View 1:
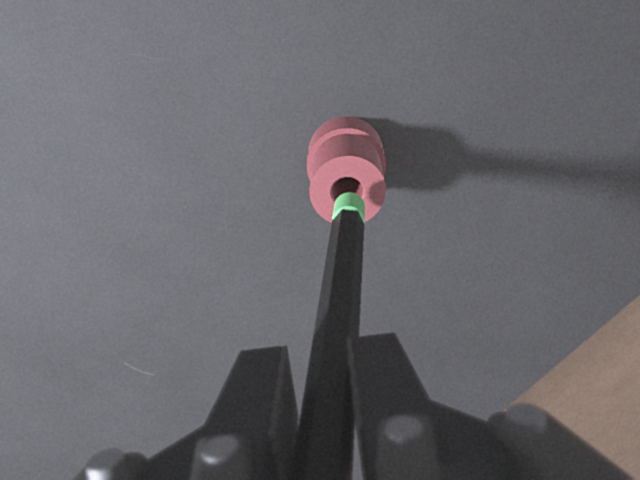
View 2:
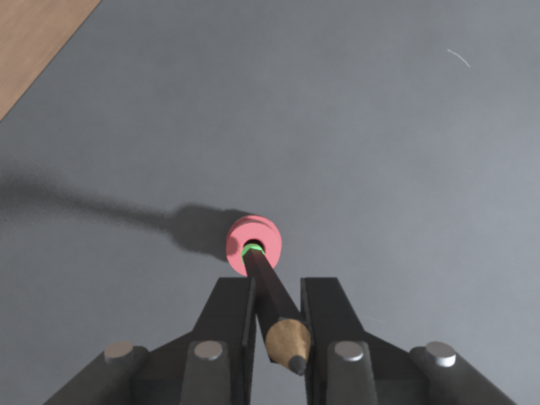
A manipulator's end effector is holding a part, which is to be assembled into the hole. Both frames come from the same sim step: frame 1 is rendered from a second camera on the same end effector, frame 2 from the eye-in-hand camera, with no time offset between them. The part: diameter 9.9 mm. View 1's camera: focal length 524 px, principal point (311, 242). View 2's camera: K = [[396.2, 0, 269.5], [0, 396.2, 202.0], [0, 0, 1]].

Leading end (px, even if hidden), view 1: (350, 205)
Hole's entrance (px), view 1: (347, 192)
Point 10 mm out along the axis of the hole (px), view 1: (348, 204)
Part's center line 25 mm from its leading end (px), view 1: (345, 244)
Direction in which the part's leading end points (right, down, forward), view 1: [0.11, -0.50, 0.86]
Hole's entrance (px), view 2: (253, 249)
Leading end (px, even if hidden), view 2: (251, 254)
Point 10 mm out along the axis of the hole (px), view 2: (253, 252)
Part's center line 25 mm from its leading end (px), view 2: (255, 264)
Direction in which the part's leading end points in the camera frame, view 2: [-0.11, -0.02, 0.99]
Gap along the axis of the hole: 11.4 mm
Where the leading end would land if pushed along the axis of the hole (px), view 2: (252, 250)
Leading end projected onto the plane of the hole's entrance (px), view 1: (349, 190)
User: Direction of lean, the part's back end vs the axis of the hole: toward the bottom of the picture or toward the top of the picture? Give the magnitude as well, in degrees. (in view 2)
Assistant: 0 degrees
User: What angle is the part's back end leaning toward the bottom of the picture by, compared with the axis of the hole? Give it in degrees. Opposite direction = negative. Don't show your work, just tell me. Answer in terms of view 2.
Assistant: 0
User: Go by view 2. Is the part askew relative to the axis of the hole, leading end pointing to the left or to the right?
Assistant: Left
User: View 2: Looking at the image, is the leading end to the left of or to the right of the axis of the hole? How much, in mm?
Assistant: Left, 0.6 mm
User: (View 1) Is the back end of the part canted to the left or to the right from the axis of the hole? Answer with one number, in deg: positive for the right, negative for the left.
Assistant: -4
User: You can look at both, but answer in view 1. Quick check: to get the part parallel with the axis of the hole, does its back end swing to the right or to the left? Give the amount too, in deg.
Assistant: Right, 4 degrees
